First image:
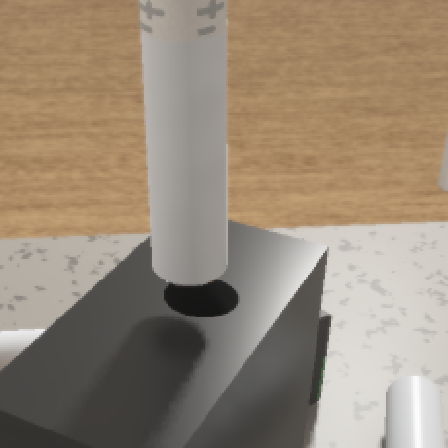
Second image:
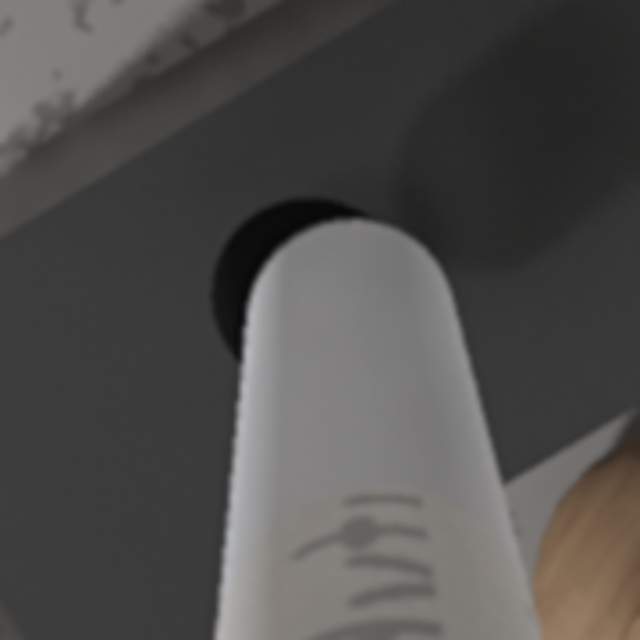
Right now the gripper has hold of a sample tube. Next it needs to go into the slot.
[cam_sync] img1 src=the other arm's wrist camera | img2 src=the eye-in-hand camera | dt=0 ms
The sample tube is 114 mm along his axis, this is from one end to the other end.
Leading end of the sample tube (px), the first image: (189, 267)
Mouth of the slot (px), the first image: (200, 296)
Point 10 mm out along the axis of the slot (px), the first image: (203, 259)
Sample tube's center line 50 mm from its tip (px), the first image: (184, 59)
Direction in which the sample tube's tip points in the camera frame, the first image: [0.06, 0.88, 0.47]
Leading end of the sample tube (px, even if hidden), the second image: (351, 318)
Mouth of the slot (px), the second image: (309, 295)
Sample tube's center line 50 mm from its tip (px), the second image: (373, 586)
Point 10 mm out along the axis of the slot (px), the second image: (301, 329)
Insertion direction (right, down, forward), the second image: [0.00, -0.06, 1.00]
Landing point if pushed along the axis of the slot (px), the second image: (356, 285)
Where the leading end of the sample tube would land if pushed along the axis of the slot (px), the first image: (187, 302)
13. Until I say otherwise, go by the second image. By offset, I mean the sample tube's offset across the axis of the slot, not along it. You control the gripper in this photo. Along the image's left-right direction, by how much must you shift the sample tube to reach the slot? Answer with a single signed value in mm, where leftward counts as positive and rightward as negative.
+4 mm
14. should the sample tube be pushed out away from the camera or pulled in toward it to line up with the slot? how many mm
pushed out away from the camera, 2 mm
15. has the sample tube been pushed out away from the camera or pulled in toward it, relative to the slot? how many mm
pulled in toward the camera, 2 mm
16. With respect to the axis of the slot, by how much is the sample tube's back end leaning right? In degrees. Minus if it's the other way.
4
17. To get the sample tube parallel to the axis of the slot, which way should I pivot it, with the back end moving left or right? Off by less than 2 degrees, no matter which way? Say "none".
Left
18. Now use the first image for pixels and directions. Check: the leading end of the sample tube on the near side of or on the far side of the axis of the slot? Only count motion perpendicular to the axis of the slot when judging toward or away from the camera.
Near side
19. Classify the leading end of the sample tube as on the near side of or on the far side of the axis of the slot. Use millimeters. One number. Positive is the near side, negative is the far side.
3
